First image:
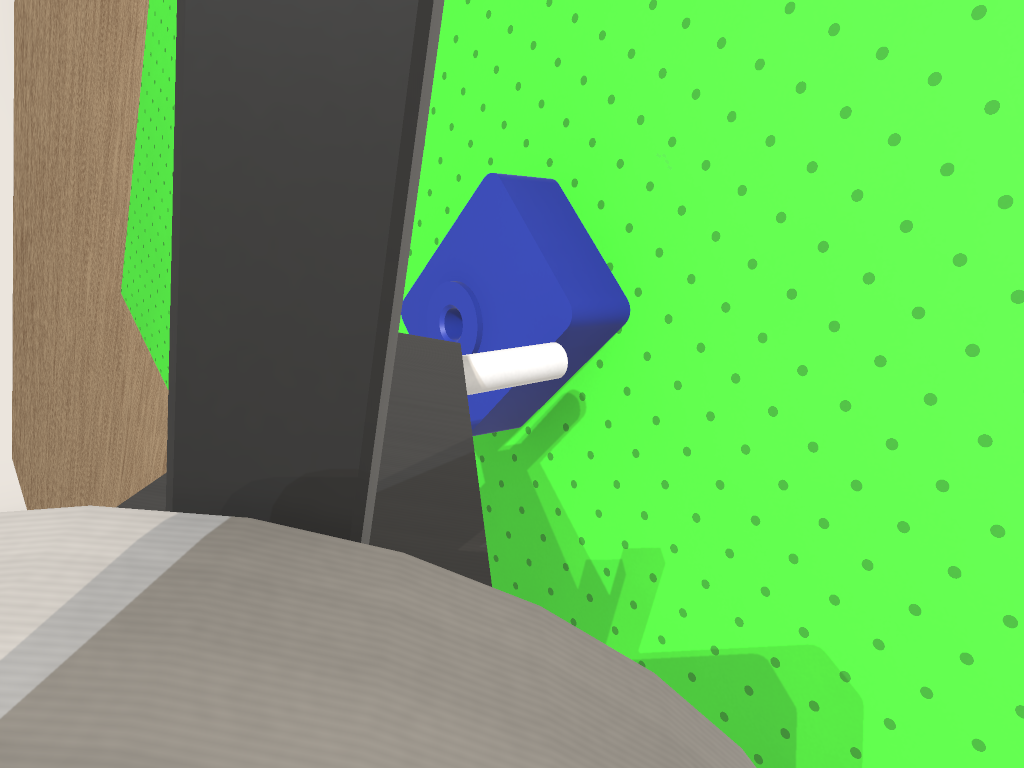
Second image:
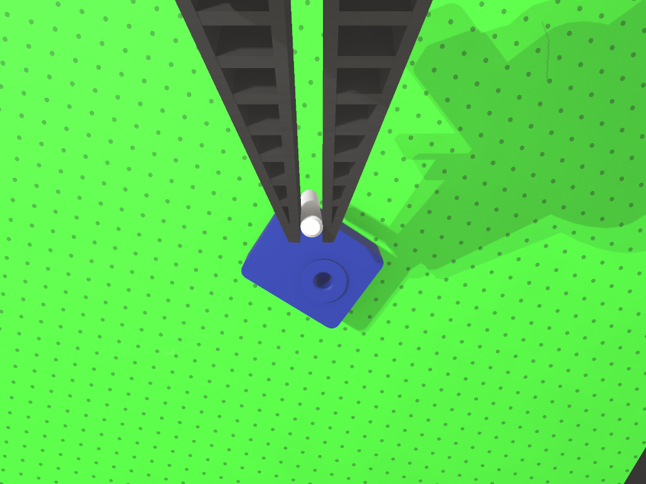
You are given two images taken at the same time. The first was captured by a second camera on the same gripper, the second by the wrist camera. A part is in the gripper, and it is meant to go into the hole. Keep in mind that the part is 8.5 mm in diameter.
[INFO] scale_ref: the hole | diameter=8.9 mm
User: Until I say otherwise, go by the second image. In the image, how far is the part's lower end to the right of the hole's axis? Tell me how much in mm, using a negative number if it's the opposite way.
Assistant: -8

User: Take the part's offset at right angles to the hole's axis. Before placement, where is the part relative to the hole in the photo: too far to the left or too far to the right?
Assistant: It's too far to the left.
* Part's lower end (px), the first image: (558, 359)
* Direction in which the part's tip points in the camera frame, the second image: [-0.04, -0.30, 0.95]
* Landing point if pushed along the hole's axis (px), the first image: (563, 359)
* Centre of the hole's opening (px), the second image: (323, 281)
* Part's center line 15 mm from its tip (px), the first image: (510, 367)
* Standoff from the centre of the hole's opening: 1 mm
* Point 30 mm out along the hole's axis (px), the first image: (354, 330)

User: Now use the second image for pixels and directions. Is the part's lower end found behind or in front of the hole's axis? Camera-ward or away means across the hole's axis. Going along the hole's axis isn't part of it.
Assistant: In front

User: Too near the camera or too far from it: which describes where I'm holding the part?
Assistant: Too near the camera.

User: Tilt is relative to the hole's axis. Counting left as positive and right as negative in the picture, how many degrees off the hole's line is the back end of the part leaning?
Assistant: -2.3°

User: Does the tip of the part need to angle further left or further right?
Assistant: Further right
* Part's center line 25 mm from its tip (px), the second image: (310, 209)
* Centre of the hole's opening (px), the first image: (450, 324)
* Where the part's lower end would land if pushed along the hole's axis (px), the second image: (309, 197)

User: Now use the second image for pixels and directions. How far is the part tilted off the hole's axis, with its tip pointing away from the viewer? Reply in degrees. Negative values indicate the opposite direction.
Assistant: 0.3
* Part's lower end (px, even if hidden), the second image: (309, 197)

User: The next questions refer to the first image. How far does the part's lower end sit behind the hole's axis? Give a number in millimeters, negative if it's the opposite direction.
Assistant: -43
